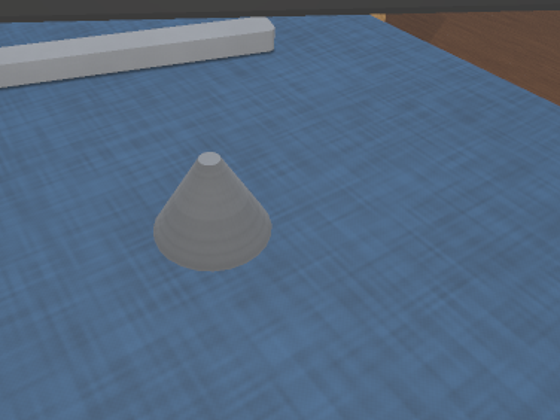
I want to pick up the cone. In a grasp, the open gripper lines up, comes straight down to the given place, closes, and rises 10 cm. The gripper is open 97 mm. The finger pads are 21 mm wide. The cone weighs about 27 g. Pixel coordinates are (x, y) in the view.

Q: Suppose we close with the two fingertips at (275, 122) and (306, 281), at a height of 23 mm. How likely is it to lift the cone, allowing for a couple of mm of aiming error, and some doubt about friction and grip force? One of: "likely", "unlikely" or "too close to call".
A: unlikely
